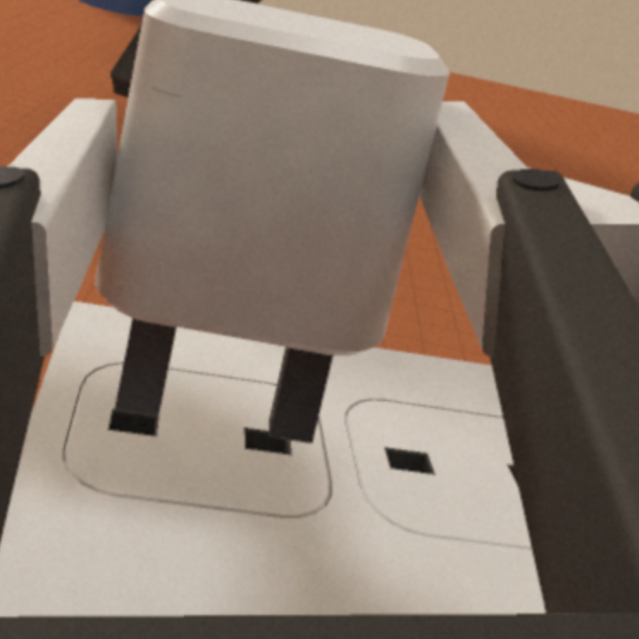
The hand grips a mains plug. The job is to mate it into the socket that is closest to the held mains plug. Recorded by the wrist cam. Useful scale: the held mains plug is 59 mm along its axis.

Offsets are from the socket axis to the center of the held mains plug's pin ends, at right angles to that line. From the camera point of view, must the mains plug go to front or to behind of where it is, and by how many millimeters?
To behind, 15 mm

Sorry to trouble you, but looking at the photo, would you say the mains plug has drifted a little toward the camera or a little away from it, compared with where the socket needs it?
toward

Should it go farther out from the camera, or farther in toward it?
Farther out from the camera, 15 mm.

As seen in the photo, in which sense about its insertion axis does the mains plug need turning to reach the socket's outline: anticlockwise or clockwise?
anticlockwise

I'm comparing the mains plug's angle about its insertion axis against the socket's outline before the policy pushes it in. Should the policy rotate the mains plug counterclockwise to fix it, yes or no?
Yes.

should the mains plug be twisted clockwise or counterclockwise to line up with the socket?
counterclockwise
